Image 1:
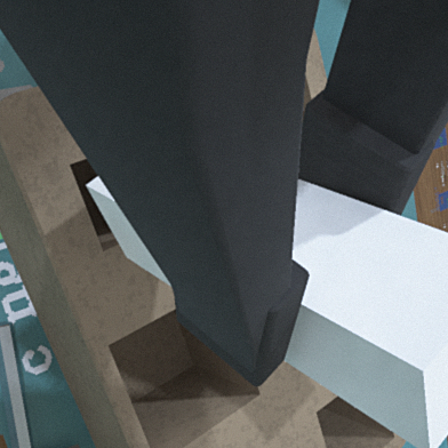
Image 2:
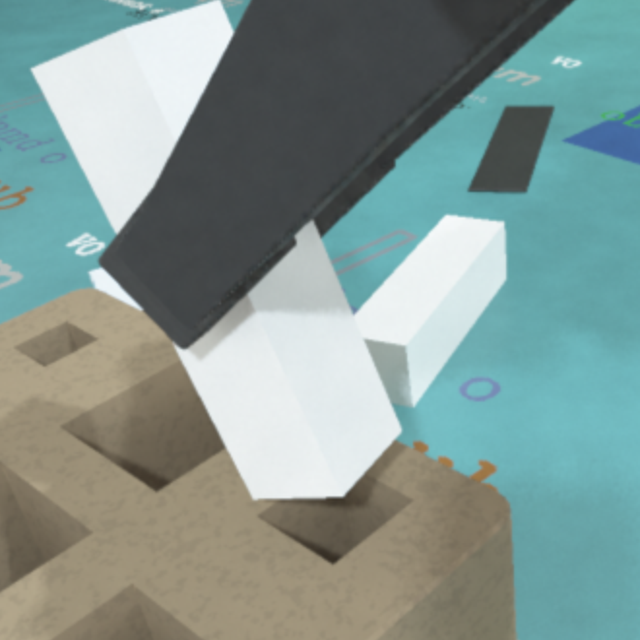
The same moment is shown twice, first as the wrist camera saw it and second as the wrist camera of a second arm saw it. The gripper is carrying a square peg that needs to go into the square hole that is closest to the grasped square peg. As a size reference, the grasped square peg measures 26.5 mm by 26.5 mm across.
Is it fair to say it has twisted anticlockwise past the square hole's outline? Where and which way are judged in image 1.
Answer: Yes

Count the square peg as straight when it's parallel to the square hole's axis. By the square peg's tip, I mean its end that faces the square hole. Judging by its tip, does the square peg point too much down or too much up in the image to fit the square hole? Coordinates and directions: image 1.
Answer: up

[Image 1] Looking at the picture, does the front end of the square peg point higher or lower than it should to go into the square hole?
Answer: higher

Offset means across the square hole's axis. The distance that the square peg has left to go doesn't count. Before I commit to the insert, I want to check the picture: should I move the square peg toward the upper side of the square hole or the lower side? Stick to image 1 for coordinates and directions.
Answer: Move it toward the upper side in the picture.

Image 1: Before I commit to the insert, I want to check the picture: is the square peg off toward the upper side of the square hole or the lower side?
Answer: It's off toward the lower side in the picture.

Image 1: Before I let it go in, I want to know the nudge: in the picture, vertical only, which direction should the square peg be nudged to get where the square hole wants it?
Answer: Up

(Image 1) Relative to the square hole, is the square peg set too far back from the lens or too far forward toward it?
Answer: Too far forward toward the lens, 0.6 mm.

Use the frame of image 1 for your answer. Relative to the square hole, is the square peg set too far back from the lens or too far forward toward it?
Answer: Too far forward toward the lens, 0.6 mm.

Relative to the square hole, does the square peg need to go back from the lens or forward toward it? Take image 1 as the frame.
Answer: Back from the lens, 0.6 mm.

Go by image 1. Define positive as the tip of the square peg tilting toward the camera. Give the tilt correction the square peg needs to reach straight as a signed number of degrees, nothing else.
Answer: -8

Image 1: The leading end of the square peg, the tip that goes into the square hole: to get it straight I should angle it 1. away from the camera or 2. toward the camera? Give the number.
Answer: 1
